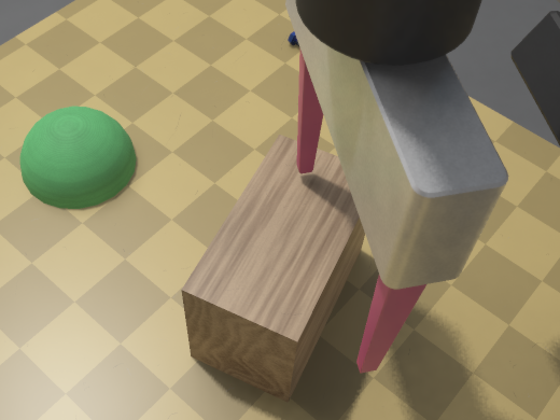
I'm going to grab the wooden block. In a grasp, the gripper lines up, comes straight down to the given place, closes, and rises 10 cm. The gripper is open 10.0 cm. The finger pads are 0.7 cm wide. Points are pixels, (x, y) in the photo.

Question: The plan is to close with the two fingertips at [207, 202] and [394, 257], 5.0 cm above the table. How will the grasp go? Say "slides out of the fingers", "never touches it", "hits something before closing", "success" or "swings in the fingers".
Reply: success
